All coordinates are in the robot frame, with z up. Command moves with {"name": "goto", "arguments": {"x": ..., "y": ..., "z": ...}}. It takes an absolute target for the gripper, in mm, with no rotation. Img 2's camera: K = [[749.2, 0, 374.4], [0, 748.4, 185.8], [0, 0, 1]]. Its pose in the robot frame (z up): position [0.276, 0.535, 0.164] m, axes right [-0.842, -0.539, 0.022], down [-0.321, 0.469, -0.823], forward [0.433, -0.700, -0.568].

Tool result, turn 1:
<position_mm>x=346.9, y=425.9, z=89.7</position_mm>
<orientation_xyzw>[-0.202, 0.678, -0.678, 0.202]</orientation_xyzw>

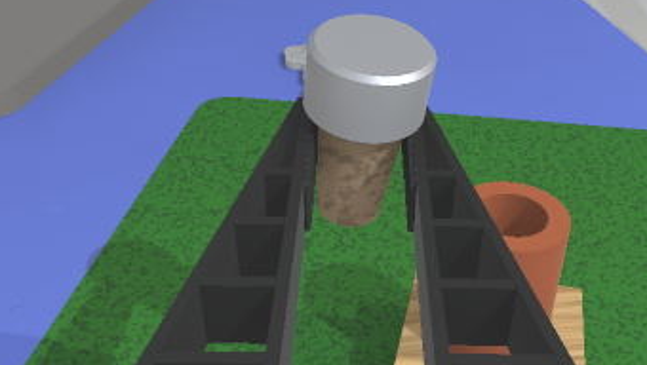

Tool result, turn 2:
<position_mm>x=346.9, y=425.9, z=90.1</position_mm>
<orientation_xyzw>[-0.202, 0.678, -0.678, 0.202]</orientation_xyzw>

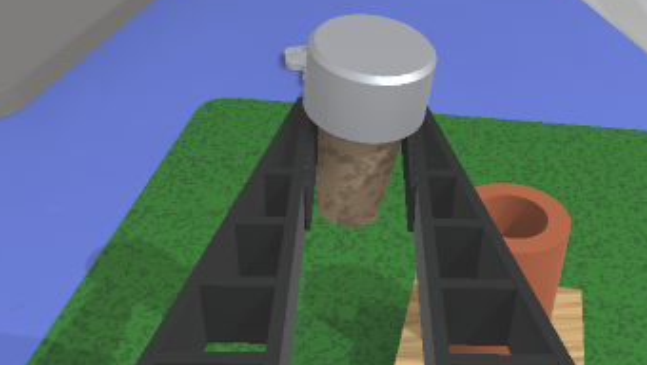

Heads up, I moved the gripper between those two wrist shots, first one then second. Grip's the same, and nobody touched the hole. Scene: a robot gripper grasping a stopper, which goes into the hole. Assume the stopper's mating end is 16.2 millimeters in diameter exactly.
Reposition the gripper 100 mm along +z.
{"name": "goto", "arguments": {"x": 346.9, "y": 425.9, "z": 190.1}}
